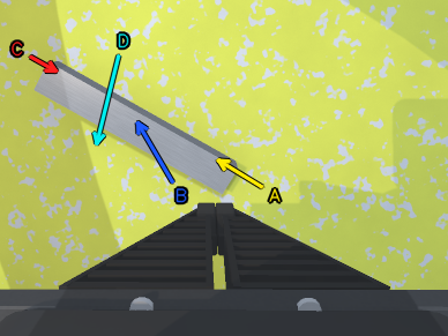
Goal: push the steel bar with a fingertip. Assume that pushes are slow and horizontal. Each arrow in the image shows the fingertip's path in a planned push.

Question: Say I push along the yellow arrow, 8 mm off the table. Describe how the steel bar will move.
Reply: It slides along with almost no turn.
